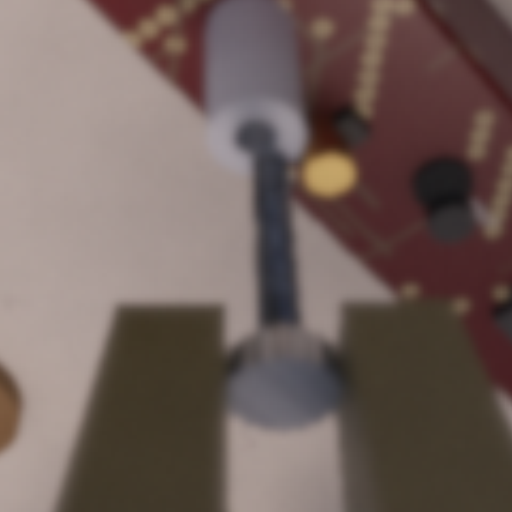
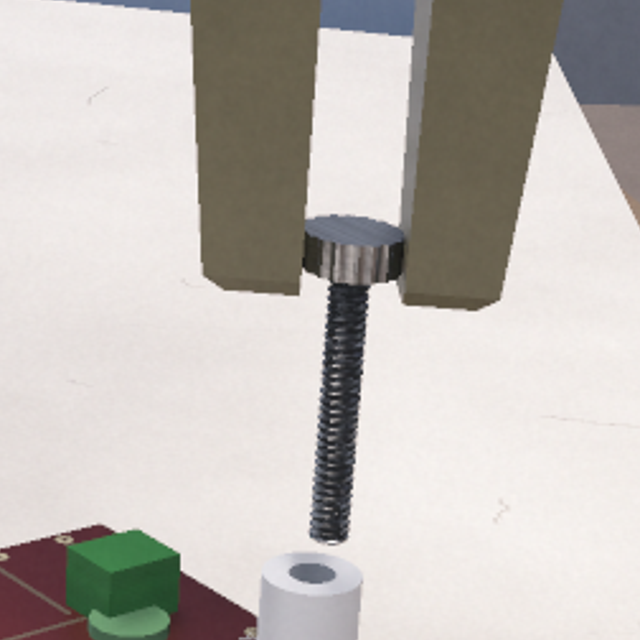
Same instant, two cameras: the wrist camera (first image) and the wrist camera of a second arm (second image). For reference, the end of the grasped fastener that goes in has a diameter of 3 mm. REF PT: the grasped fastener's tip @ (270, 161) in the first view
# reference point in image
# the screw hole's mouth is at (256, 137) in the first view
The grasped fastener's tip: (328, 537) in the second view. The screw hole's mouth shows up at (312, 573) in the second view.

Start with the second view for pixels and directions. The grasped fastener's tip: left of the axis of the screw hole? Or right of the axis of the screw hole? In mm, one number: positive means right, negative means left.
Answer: 1.0
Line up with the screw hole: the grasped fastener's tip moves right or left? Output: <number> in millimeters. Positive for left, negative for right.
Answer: 1.0
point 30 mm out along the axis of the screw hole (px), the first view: (269, 448)
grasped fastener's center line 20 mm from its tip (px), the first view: (281, 360)
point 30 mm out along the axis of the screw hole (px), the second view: (344, 169)
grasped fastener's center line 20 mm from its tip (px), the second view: (350, 272)
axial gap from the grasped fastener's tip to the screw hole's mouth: 2.9 mm
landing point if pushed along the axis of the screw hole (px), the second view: (325, 573)
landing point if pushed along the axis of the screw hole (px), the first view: (268, 137)
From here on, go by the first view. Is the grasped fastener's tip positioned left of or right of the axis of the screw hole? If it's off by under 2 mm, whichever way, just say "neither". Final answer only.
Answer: neither
